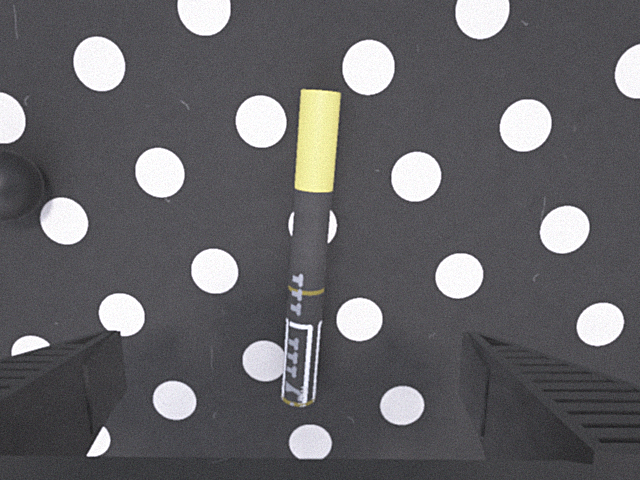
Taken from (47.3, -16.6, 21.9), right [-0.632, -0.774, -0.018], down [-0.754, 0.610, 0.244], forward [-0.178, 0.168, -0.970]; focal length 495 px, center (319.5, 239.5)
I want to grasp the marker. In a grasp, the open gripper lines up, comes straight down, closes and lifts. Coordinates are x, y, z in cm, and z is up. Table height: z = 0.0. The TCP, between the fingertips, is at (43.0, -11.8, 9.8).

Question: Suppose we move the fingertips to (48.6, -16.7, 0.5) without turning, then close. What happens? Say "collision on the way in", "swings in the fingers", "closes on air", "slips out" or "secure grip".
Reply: secure grip

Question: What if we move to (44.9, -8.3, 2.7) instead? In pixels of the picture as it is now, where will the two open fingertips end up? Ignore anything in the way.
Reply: (99, 294) and (317, 295)

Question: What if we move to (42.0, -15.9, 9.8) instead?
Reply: (261, 300) and (612, 301)
